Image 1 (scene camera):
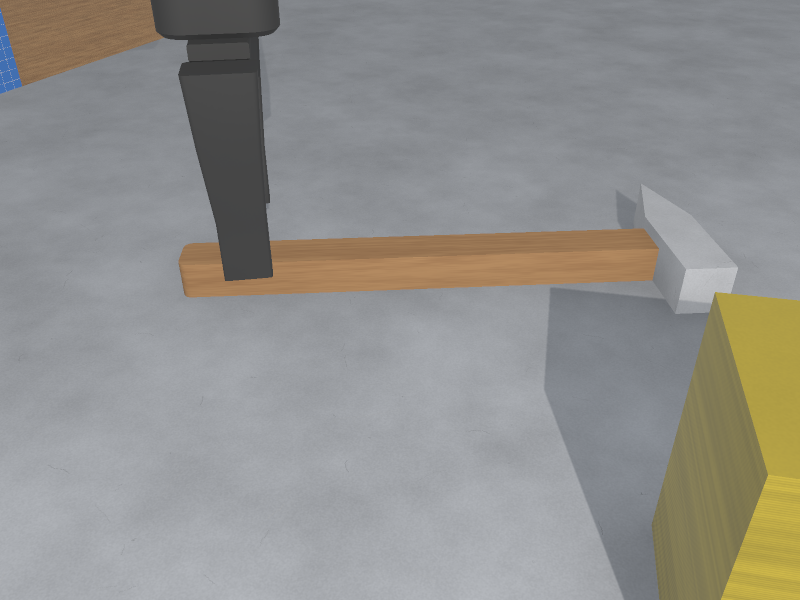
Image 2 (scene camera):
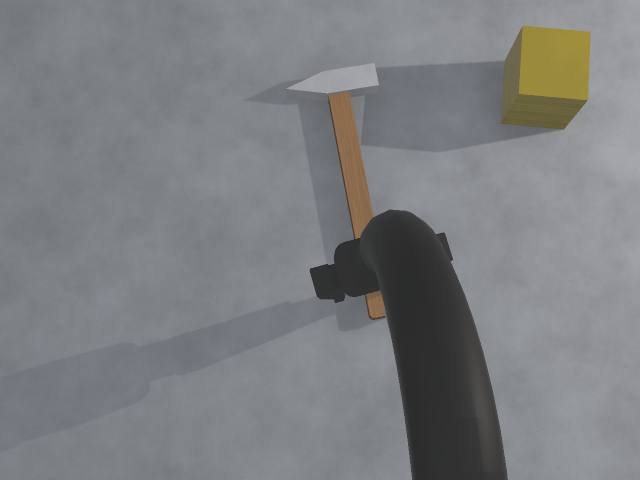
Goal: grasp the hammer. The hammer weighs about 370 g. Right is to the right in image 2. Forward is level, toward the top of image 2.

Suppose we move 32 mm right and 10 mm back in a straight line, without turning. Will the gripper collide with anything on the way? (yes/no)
no
